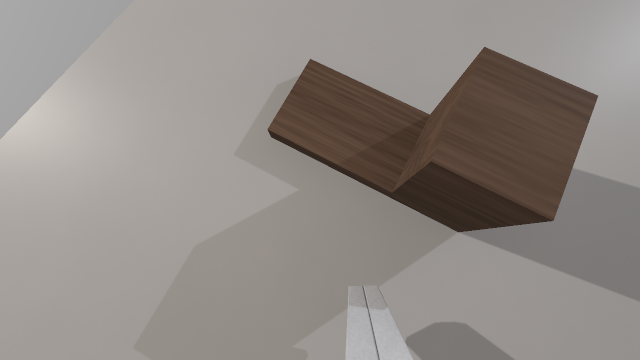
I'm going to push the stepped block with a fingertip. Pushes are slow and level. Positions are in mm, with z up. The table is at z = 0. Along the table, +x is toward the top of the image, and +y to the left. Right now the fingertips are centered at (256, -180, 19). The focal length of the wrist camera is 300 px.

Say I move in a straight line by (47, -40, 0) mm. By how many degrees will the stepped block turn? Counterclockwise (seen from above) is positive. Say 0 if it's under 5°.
23
